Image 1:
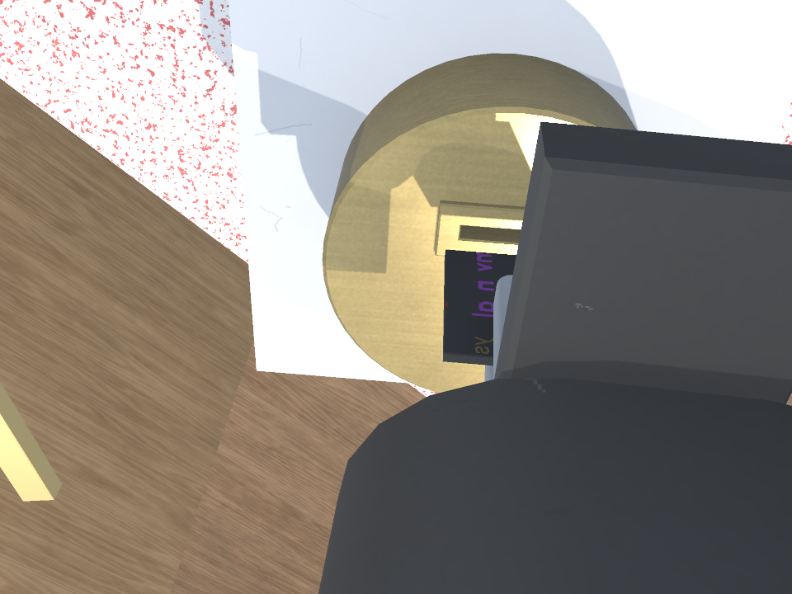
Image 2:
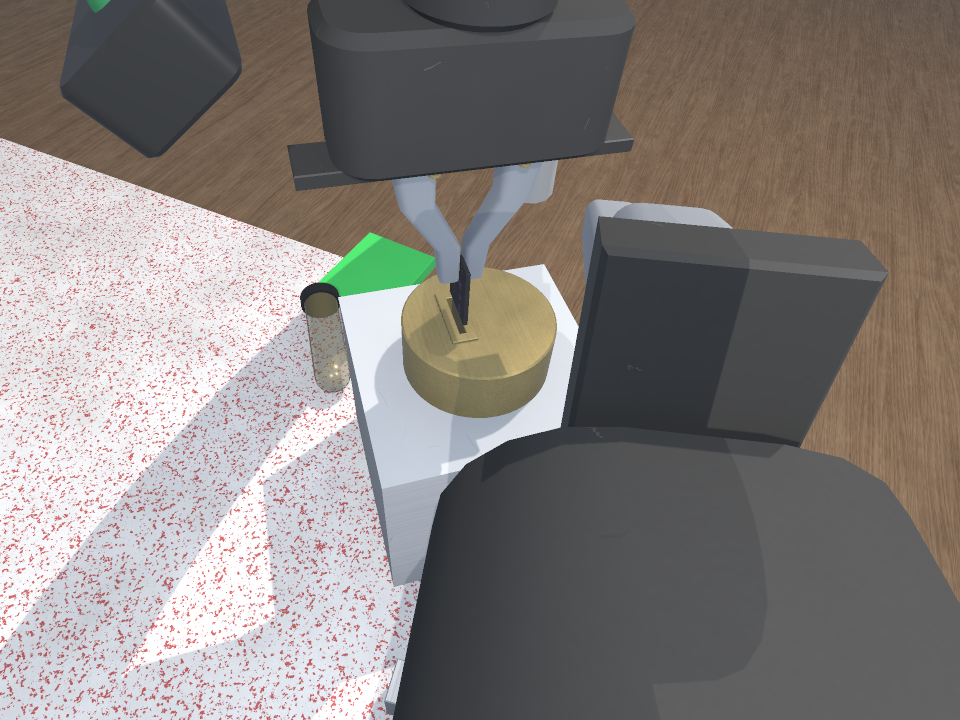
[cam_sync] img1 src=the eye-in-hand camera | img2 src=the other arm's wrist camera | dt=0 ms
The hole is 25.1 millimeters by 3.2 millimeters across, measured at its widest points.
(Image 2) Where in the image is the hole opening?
x=455, y=314
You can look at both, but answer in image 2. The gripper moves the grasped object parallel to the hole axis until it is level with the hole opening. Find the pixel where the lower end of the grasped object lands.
x=457, y=320
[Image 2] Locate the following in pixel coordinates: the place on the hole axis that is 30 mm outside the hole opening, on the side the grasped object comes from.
x=458, y=269
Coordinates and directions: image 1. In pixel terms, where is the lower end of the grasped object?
x=504, y=257
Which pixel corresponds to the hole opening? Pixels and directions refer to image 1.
x=519, y=237
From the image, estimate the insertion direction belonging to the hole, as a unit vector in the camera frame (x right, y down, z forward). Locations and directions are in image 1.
[0.06, -0.60, 0.80]
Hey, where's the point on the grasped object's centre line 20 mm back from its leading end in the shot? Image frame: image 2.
x=459, y=276
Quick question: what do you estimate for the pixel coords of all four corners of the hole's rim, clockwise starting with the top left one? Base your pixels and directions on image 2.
x=446, y=298, x=452, y=297, x=466, y=332, x=459, y=333
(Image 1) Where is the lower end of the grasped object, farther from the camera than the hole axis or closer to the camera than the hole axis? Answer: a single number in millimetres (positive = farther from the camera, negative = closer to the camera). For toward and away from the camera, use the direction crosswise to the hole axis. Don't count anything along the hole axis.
-1.0
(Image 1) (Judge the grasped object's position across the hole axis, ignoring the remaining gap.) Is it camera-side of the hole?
Yes.
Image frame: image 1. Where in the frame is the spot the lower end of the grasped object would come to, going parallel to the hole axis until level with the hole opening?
x=502, y=235
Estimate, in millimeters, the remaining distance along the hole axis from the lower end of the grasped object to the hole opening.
8.6 mm
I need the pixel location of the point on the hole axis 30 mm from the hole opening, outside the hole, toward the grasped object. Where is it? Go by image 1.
x=531, y=326
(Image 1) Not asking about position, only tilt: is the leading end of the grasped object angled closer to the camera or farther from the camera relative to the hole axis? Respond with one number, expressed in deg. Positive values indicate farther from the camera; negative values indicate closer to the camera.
0
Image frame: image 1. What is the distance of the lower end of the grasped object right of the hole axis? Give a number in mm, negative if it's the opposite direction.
-3.6
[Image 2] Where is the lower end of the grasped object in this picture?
x=458, y=307
